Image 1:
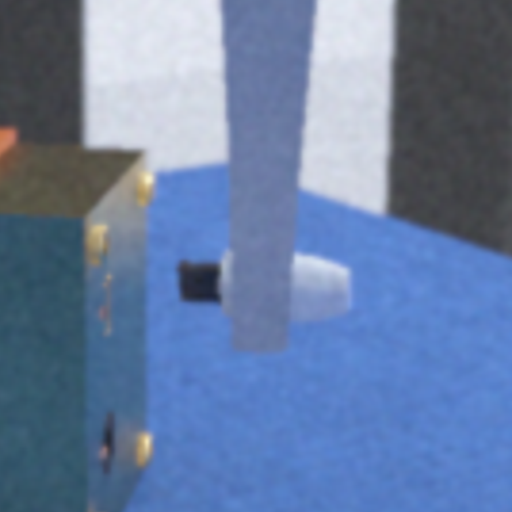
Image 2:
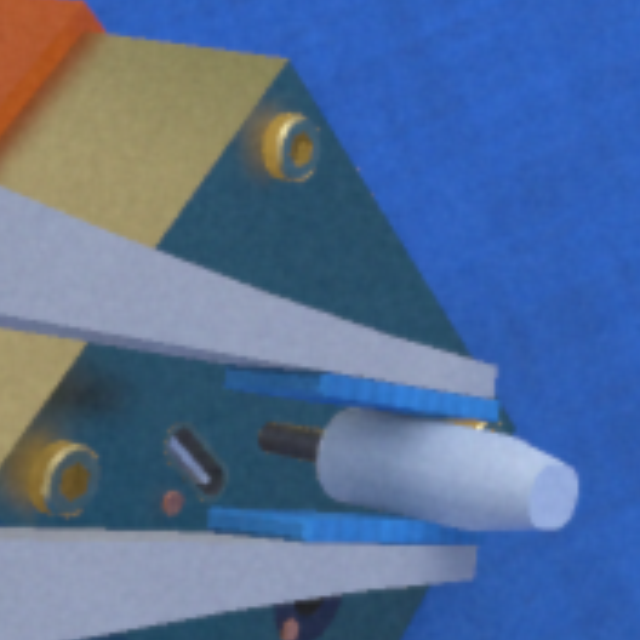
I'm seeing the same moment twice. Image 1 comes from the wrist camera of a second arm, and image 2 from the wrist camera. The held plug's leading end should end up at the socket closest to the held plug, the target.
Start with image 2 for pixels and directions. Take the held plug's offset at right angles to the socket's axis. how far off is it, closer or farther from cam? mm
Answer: closer, 2.6 mm
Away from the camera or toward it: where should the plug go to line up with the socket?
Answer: Away from it
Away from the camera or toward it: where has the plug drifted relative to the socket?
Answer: Toward it
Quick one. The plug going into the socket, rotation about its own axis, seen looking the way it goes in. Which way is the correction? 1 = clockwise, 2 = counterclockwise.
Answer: 1
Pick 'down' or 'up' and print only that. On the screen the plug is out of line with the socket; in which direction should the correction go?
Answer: down
